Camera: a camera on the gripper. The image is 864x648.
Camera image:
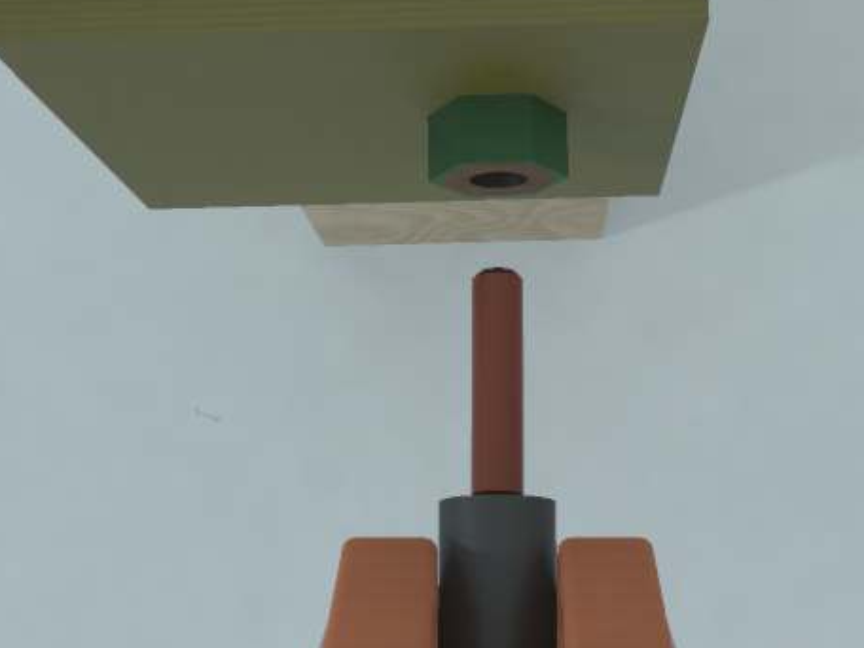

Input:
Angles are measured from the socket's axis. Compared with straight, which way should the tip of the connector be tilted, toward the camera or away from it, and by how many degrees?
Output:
Toward the camera, 4°
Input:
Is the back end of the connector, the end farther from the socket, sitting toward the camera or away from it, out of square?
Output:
Toward the camera
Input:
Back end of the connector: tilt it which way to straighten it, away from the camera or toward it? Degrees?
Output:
Away from the camera, 4°
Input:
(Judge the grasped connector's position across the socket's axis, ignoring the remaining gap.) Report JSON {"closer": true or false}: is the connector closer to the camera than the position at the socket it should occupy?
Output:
{"closer": false}
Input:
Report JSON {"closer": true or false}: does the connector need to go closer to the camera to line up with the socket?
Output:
{"closer": true}
